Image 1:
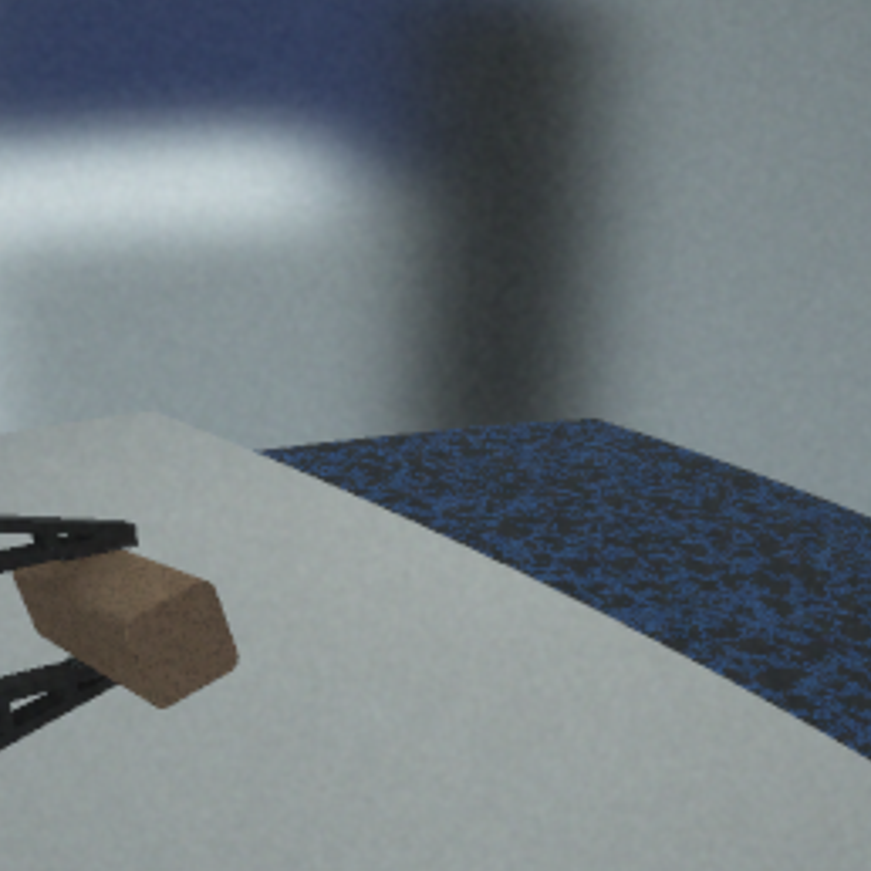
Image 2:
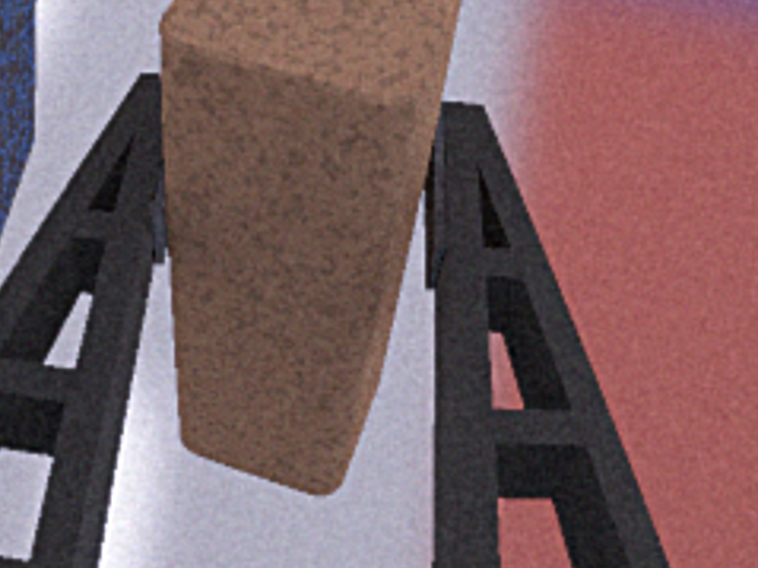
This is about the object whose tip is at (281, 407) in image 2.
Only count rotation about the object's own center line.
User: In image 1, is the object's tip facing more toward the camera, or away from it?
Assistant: Toward

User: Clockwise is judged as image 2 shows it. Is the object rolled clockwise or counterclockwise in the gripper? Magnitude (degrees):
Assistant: 15° clockwise

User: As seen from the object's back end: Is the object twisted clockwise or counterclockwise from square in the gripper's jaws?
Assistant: Clockwise

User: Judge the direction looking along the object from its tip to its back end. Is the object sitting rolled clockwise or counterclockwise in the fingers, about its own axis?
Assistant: Counterclockwise

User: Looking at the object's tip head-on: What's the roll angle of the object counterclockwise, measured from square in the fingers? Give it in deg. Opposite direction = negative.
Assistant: 15
